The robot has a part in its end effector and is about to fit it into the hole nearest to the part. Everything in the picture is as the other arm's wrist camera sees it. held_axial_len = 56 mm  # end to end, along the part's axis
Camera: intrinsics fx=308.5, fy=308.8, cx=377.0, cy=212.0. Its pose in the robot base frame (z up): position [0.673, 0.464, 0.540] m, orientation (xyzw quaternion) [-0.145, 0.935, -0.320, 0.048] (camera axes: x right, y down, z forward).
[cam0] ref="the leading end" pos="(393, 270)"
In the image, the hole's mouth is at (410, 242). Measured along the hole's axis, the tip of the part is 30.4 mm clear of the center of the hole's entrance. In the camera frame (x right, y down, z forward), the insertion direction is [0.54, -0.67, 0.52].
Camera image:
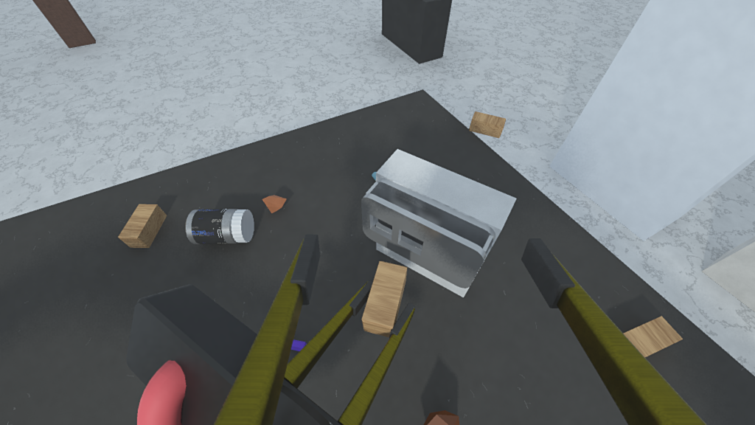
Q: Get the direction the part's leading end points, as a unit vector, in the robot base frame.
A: [0.04, -1.00, -0.01]
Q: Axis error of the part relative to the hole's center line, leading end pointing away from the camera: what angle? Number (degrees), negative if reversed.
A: 4
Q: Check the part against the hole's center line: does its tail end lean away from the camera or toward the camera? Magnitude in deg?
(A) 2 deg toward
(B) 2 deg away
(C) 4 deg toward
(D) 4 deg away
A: C
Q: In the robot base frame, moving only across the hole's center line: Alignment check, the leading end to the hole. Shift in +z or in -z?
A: +z
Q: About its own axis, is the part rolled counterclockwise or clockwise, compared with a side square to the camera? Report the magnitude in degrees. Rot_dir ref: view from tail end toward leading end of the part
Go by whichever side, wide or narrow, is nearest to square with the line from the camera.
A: 6 deg counterclockwise
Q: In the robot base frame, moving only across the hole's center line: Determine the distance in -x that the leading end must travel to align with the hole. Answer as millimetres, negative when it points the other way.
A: 0.2
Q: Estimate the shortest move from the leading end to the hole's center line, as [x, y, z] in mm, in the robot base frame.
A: [-0.2, 0.1, 6.7]
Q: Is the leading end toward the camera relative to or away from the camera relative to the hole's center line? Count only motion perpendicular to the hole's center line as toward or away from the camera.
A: away
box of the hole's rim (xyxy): [397, 229, 423, 255]
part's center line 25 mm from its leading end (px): (386, 294)
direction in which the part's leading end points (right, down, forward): [0.27, -0.76, 0.60]
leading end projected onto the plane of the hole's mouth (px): (409, 246)
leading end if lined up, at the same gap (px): (393, 266)
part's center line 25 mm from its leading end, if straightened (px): (378, 291)
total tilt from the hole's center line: 17 deg
